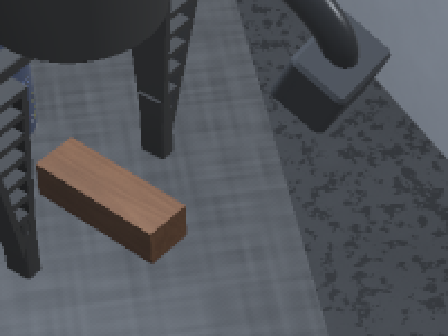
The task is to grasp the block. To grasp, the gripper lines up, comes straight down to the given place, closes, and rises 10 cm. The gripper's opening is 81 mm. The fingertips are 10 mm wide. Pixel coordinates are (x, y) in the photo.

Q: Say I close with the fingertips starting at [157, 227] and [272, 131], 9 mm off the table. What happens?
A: A finger hits the block on the way in.
